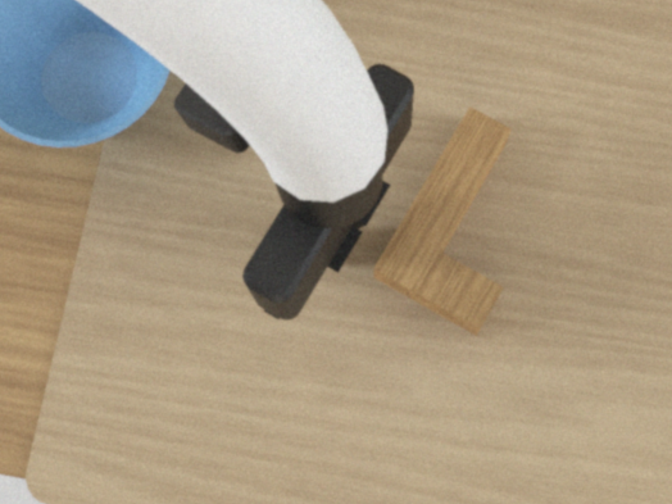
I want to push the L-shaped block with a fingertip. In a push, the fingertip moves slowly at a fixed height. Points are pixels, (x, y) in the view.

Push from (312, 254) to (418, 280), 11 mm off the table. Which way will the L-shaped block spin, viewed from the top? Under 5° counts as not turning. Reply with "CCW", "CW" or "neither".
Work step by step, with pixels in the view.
In the view, it goes mostly right.
The center of mass is at (446, 227).
The push's line passes below the center of mass.
Pushing right, below the center of mass, turns it counterclockwise.
Answer: CCW
